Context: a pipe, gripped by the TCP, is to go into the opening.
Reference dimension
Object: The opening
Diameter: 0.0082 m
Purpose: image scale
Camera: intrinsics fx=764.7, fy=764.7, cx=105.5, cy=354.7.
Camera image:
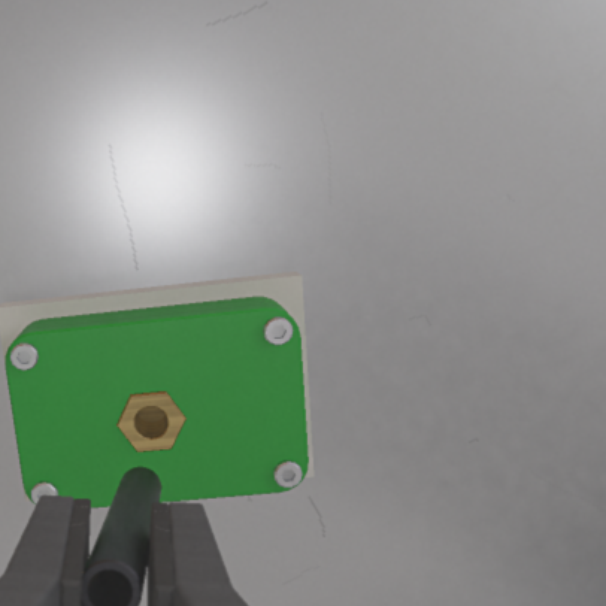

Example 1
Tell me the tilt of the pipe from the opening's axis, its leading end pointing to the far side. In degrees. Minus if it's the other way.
8

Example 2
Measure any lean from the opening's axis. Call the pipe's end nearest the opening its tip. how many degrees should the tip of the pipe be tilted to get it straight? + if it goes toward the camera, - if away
+8°

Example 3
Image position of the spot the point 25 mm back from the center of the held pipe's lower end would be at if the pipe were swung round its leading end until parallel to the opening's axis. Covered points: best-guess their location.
(137, 549)

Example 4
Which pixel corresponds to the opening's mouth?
(151, 422)

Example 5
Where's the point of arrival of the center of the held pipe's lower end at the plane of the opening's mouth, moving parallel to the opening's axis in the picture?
(144, 419)

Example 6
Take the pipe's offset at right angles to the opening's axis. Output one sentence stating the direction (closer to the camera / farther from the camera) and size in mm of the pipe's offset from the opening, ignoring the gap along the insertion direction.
The pipe is 1 mm closer to the camera.

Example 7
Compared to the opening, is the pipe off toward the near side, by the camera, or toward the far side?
Toward the near side, 1 mm.

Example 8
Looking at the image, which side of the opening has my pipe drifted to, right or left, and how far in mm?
Left, 2 mm

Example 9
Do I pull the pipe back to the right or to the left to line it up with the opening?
right

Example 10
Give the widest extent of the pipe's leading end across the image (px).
42

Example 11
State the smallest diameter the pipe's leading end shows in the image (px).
41

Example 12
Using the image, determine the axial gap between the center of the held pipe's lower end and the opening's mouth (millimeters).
41

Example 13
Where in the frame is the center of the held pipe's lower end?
(140, 487)

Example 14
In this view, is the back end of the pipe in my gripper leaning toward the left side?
Yes

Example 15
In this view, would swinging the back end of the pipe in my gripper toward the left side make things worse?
Yes

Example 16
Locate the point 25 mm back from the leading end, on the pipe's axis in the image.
(129, 526)

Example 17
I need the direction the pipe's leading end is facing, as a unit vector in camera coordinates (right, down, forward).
[0.12, -0.08, 0.99]
